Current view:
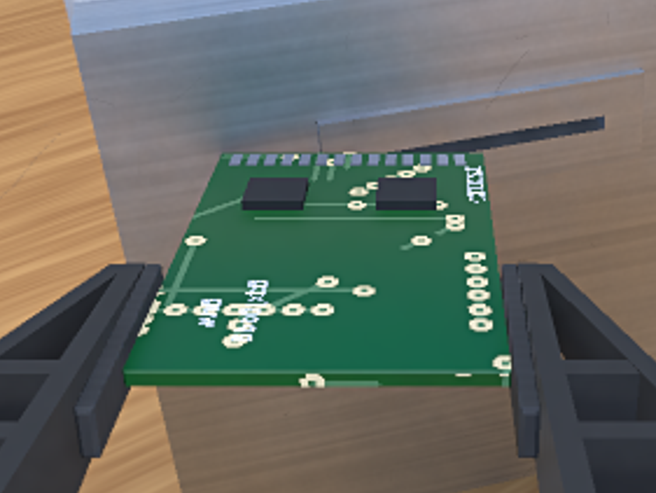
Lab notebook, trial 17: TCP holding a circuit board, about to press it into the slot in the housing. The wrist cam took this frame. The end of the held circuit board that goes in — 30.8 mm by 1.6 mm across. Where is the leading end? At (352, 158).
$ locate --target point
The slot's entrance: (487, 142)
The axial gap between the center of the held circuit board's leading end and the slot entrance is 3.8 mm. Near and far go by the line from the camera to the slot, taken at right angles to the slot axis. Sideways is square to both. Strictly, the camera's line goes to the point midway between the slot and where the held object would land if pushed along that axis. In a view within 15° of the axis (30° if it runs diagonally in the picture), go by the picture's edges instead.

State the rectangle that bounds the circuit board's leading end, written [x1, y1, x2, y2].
[222, 152, 483, 165]
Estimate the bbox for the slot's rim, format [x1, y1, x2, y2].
[364, 115, 604, 170]
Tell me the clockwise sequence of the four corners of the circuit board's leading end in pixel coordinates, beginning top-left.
(222, 152), (483, 152), (483, 165), (223, 165)
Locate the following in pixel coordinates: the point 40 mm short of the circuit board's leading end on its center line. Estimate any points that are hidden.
(324, 333)
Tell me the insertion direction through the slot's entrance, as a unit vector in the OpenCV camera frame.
[-0.24, -0.49, 0.84]
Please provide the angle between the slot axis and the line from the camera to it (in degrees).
32 degrees
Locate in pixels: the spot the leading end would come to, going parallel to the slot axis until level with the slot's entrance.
(347, 144)
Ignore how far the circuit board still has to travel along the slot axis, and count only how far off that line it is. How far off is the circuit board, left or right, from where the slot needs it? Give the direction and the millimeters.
15.5 mm left
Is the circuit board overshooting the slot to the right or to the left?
left
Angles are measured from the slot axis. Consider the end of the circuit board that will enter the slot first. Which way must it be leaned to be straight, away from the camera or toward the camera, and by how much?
Toward the camera, 12°
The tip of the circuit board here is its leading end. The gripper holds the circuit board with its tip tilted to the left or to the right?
The tip is tilted to the right.
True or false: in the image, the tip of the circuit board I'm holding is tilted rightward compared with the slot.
True
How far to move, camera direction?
8.9 mm away from the camera.
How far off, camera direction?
8.9 mm too close to the camera.
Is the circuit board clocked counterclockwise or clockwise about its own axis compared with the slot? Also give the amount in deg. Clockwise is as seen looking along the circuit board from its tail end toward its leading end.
Clockwise, 4 degrees
